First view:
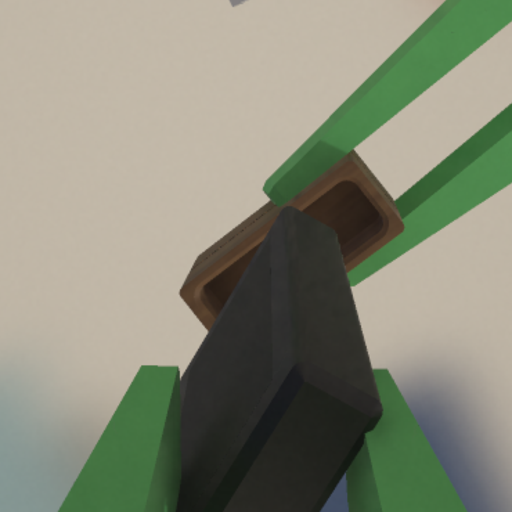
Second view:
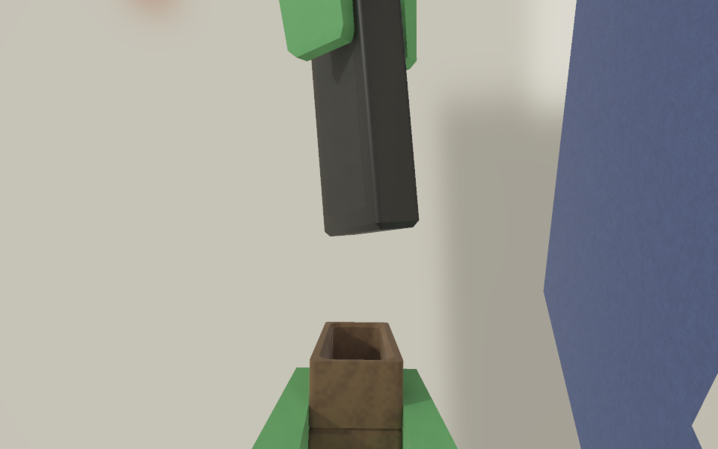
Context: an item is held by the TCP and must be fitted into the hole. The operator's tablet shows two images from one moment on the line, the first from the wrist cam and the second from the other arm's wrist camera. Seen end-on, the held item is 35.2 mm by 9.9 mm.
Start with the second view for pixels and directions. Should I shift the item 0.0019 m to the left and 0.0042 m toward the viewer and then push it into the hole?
Not yet. Tilt the item's tail end 5 degrees to the right, pivoting on its tip. Twist it 21 degrees clockwise, as seen from its tail end. Then make that move, and slide it straight in.
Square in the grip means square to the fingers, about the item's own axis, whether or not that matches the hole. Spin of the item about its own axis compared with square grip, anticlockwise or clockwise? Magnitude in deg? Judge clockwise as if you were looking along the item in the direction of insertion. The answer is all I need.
Clockwise, 30 degrees
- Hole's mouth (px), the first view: [290, 260]
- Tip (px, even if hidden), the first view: [257, 306]
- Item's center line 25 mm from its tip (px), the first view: [255, 382]
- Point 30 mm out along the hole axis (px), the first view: [283, 315]
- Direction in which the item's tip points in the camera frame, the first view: [0.03, -0.15, 0.99]
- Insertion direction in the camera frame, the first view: [0.10, -0.09, 0.99]
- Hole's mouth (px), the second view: [356, 337]
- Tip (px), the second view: [366, 232]
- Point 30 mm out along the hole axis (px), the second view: [358, 201]
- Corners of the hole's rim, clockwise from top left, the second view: [334, 323], [379, 323], [389, 358], [323, 357]
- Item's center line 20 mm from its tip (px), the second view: [359, 147]
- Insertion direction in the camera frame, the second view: [-0.01, 1.00, -0.05]
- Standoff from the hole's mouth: 0.0233 m
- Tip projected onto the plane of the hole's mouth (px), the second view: [365, 334]
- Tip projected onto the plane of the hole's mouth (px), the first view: [266, 266]
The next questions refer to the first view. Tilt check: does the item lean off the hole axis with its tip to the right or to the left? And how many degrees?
Left, 4 degrees
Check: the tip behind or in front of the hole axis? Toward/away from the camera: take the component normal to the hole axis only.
Behind
